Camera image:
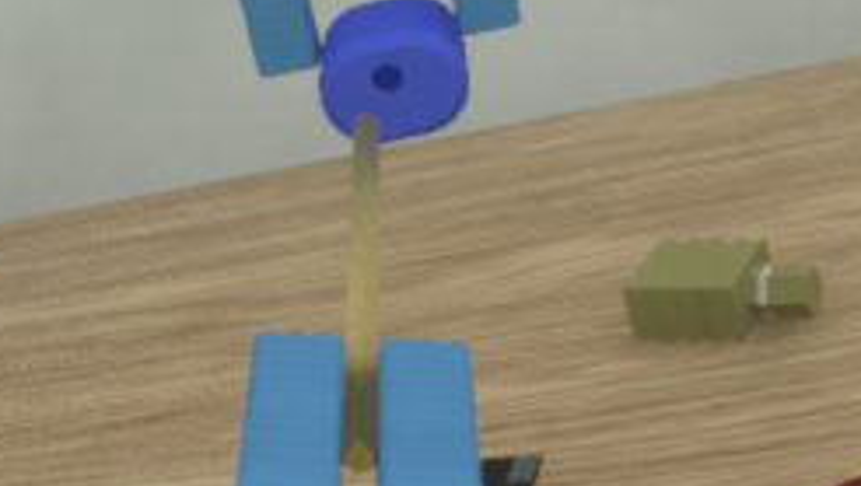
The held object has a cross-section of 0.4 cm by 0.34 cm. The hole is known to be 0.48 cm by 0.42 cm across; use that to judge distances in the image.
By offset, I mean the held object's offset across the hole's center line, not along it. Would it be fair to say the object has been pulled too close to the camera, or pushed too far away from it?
pushed
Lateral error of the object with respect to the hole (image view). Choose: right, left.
Left
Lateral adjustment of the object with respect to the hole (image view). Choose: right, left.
Right
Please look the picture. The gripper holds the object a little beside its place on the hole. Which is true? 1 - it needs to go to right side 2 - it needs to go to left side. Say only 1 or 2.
1
